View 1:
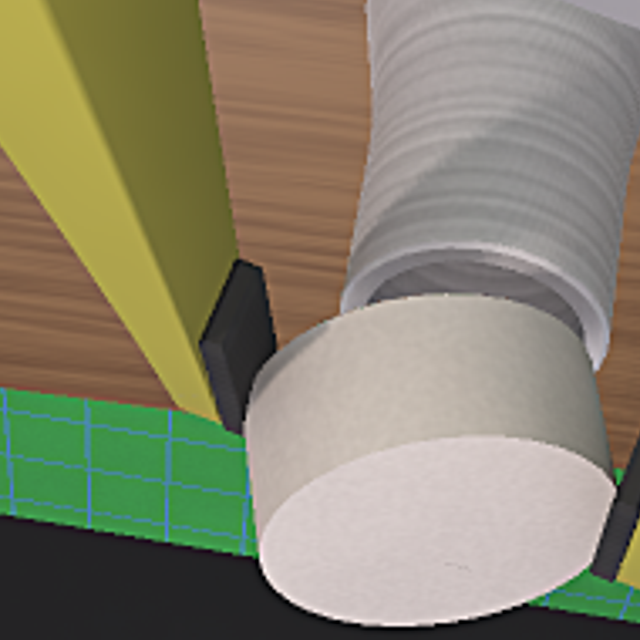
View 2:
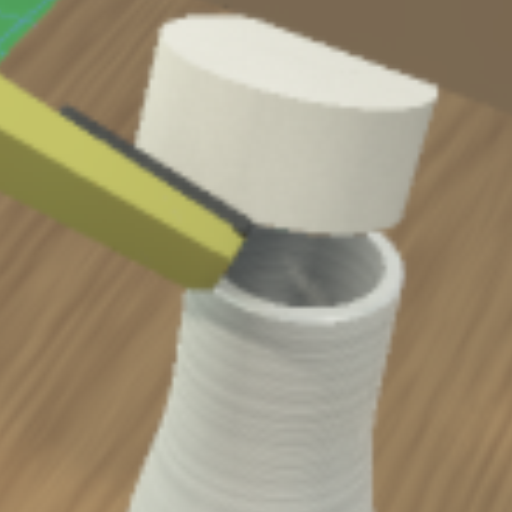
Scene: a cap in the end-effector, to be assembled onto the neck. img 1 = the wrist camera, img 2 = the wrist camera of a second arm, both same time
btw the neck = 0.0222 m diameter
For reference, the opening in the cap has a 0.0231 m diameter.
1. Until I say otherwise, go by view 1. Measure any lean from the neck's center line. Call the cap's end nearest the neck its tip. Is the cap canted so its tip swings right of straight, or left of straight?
Left

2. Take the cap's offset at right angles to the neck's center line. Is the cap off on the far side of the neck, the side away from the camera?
No

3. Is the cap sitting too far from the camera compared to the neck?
No
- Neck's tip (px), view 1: [473, 332]
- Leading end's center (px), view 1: [418, 398]
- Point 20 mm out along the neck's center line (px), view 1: [442, 538]
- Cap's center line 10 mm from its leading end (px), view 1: [435, 506]
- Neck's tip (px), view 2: [297, 257]
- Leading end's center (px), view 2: [267, 183]
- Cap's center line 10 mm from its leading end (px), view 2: [291, 87]
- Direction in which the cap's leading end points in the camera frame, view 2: [-0.17, 0.85, 0.49]
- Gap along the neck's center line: 10 mm
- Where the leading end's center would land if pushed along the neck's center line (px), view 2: [254, 264]
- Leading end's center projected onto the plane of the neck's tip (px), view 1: [433, 300]
